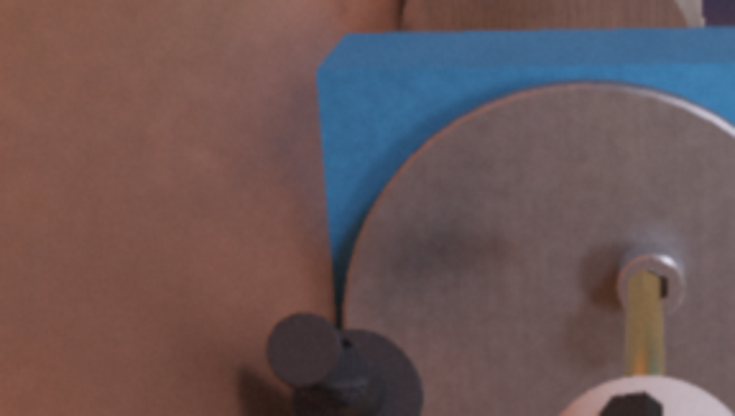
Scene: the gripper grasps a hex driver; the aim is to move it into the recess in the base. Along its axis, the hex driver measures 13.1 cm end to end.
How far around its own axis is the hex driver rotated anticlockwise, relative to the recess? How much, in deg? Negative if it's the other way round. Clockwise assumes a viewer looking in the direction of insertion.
0
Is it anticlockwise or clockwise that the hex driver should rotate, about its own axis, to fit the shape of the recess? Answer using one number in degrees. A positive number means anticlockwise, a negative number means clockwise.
0
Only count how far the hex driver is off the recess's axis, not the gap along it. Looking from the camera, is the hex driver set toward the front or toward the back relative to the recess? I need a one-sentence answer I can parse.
It is set toward the front.
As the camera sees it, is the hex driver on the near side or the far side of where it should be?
the near side
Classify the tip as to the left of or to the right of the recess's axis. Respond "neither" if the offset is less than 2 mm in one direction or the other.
neither
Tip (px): (643, 285)
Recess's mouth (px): (651, 288)
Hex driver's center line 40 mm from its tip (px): (645, 400)
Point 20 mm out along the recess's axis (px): (651, 337)
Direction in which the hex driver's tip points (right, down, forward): [0.01, -0.41, 0.91]
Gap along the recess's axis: 14 mm
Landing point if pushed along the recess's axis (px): (643, 254)
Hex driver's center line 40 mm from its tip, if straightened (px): (644, 400)
